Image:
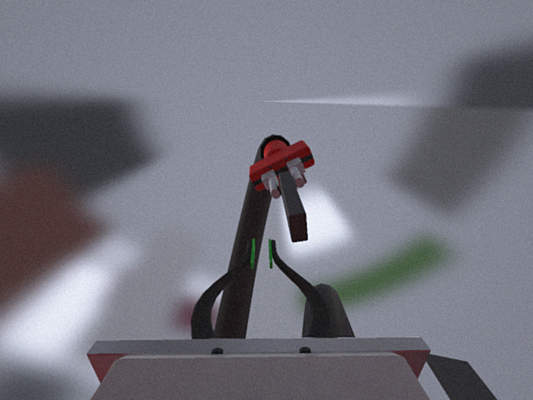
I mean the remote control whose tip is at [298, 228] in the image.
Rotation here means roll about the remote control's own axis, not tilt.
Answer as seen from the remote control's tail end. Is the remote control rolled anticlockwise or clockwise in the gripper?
Anticlockwise
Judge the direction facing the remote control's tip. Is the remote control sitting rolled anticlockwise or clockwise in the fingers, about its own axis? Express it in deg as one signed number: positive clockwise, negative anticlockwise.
18
